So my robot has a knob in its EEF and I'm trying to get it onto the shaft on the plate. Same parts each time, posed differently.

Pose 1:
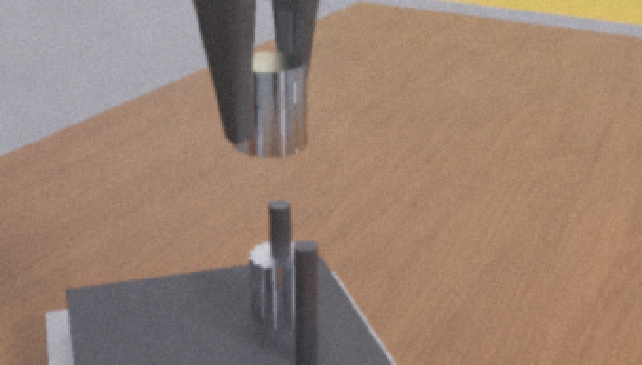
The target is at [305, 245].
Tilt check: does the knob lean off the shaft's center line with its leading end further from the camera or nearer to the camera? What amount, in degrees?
0.0°
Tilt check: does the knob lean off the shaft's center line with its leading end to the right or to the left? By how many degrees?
0.0°

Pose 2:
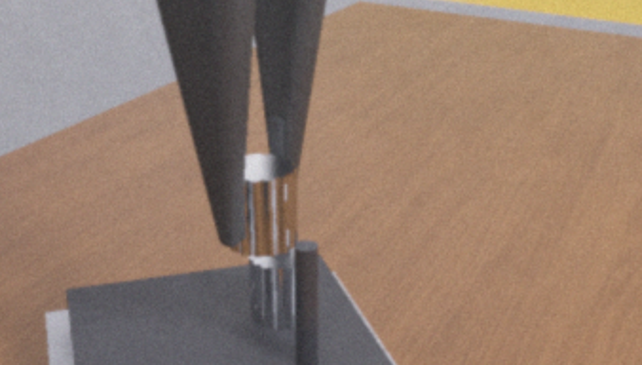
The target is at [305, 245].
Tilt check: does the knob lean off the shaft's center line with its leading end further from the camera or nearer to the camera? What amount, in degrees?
0.0°
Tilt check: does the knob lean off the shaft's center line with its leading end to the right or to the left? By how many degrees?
0.0°

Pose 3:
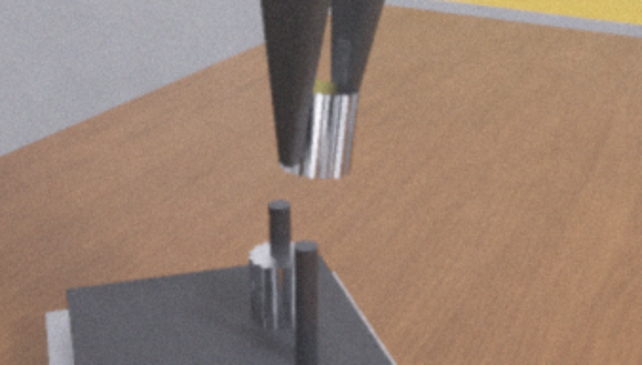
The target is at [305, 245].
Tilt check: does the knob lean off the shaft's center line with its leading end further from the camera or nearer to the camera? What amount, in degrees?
nearer, 5.4°
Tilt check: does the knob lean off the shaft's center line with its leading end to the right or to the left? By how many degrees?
left, 5.8°

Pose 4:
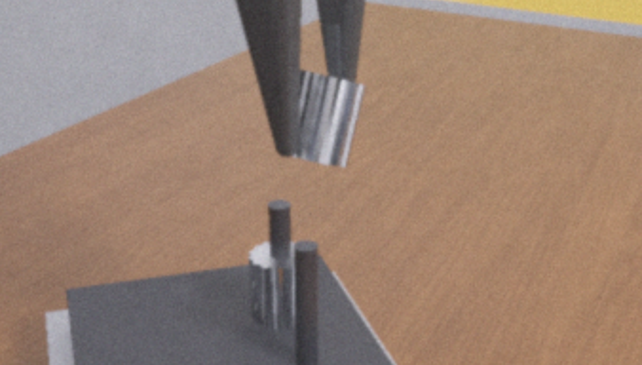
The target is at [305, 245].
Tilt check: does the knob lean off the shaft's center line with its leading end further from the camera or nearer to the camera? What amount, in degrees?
nearer, 16.1°
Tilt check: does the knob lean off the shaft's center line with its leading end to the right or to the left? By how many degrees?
left, 12.6°

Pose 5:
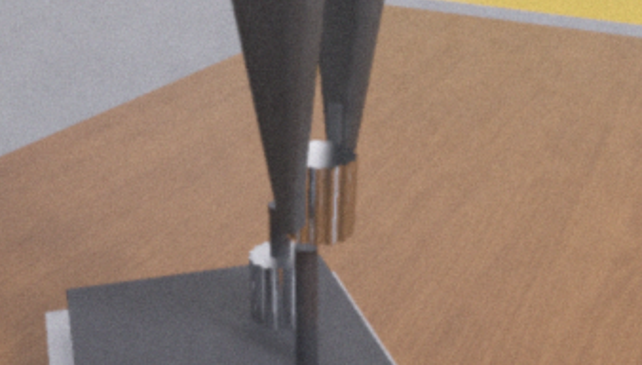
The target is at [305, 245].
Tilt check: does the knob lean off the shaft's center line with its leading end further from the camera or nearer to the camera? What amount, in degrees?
further, 0.7°
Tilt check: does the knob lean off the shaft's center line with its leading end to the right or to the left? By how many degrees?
left, 1.7°
